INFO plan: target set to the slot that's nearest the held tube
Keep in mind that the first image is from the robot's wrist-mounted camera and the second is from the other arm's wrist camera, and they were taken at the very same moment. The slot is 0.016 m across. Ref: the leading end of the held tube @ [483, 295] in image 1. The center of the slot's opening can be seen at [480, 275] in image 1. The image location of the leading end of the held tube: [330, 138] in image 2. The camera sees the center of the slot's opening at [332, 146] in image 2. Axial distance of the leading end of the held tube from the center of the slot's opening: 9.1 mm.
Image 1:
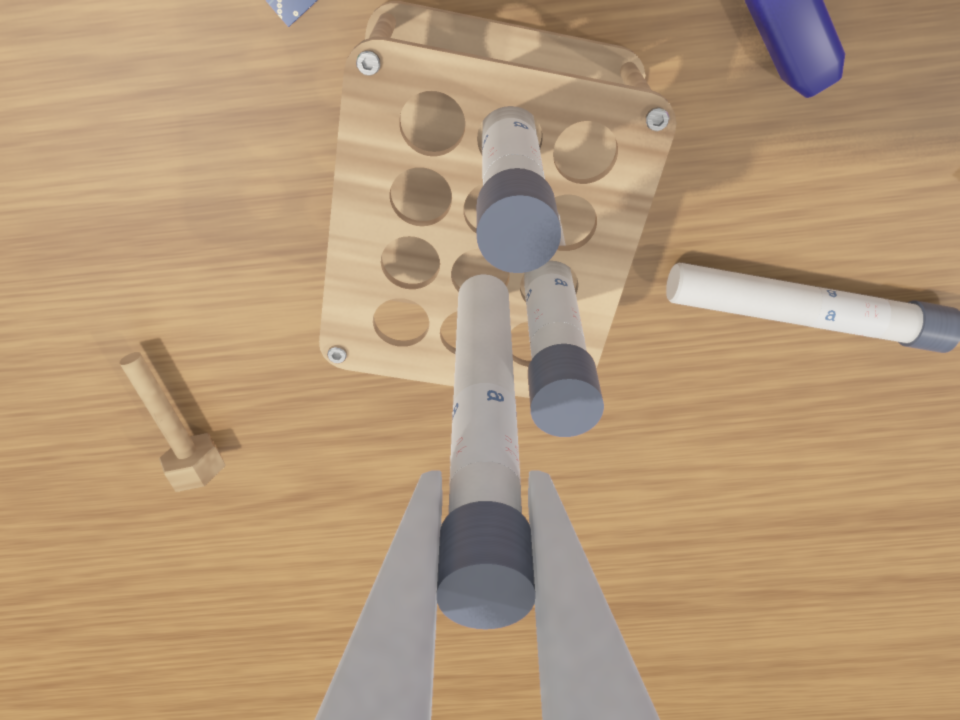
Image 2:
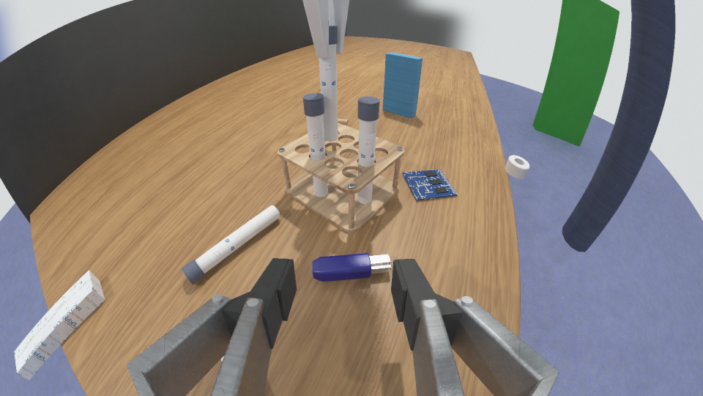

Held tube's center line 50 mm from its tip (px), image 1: [484, 412]
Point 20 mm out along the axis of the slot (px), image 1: [480, 313]
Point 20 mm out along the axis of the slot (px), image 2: [331, 127]
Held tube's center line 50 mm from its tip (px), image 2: [328, 84]
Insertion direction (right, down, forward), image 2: [0.00, 0.74, 0.67]
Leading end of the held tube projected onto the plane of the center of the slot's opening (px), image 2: [331, 146]
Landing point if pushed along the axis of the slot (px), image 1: [483, 278]
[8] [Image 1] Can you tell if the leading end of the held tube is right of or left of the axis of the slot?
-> Right
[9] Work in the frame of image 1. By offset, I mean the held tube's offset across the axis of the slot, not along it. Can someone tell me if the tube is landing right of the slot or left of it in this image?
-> It's landing right of it.
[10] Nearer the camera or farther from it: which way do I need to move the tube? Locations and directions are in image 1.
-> Nearer the camera.
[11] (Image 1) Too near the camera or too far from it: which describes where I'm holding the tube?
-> Too far from it.
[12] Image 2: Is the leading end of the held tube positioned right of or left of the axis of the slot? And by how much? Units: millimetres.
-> Left, 1.3 mm
